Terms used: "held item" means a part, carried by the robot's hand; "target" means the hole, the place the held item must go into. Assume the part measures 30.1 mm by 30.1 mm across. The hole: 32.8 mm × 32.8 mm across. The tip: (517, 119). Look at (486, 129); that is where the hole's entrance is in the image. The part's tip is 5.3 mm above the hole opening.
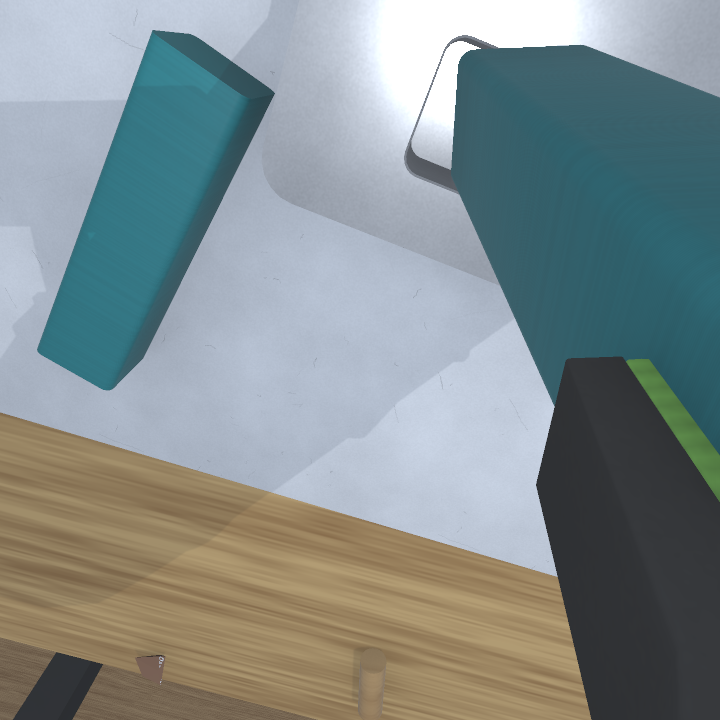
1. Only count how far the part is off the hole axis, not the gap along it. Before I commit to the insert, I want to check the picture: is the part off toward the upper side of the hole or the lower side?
It's off toward the upper side in the picture.
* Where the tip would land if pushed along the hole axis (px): (515, 117)
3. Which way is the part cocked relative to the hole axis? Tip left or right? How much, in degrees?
Left, 8°
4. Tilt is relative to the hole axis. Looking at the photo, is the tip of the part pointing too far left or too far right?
It's pointing too far left.
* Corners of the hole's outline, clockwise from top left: (453, 31), (581, 85), (515, 214), (400, 168)
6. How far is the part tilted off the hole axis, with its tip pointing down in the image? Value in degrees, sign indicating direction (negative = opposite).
-8
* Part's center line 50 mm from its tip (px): (592, 194)
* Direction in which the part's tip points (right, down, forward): [-0.01, -0.60, 0.80]
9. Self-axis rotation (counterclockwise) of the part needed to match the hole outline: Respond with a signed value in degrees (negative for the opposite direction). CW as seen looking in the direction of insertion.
-21
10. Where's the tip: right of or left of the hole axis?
Right
